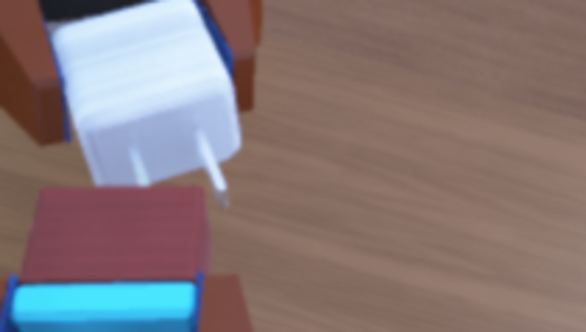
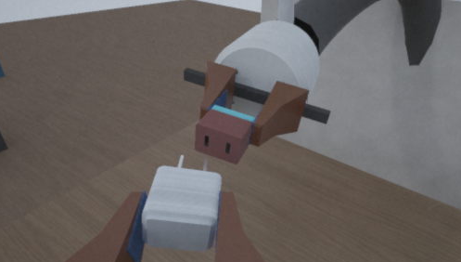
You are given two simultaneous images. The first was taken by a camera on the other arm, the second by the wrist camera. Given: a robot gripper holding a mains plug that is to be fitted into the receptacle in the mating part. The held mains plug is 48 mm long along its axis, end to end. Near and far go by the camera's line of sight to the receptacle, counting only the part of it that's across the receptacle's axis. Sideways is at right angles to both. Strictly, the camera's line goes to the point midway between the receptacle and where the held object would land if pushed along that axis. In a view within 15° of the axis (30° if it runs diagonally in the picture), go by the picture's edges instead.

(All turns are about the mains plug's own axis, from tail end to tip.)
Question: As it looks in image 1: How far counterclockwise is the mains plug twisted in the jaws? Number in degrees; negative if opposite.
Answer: 10
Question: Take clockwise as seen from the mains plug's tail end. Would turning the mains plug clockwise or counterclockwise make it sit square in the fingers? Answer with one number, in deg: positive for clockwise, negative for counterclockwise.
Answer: -10
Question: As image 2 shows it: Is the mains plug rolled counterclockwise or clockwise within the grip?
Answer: clockwise
